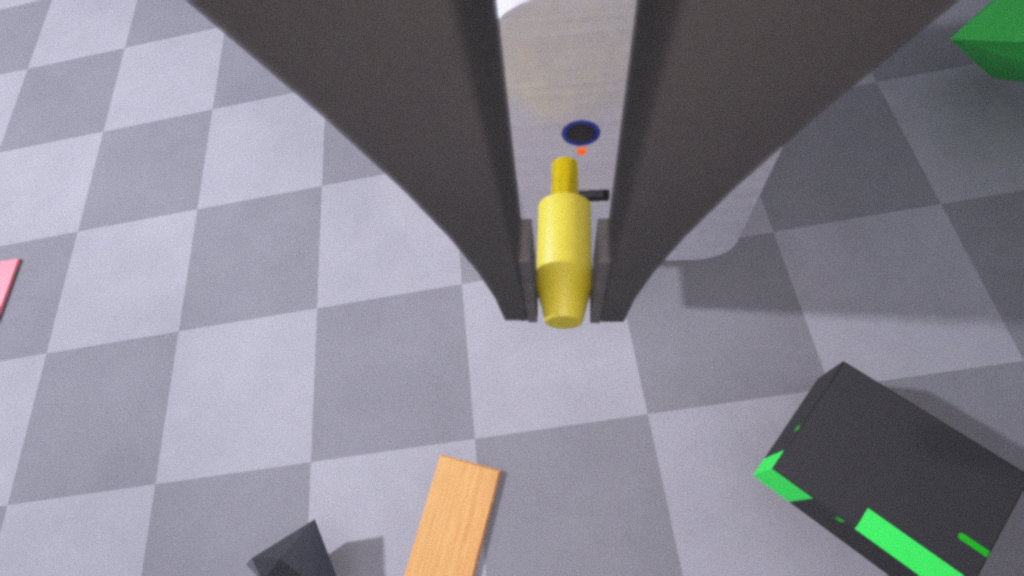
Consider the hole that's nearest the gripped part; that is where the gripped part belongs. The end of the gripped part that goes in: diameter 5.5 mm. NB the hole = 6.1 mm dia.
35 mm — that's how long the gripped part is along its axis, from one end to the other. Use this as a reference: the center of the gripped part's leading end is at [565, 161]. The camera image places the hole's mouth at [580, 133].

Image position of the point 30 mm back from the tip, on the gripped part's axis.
[563, 294]
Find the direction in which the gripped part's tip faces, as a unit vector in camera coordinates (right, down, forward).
[0.05, -0.92, 0.40]
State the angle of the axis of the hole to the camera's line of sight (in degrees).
51°
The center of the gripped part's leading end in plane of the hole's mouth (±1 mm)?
No
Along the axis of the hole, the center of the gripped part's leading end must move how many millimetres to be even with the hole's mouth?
7.2 mm
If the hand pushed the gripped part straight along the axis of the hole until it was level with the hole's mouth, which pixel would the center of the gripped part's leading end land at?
[565, 134]
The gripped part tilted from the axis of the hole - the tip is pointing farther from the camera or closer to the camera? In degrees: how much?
0°
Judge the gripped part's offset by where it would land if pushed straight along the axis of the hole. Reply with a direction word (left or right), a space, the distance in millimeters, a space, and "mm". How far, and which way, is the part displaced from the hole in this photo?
left 3.3 mm
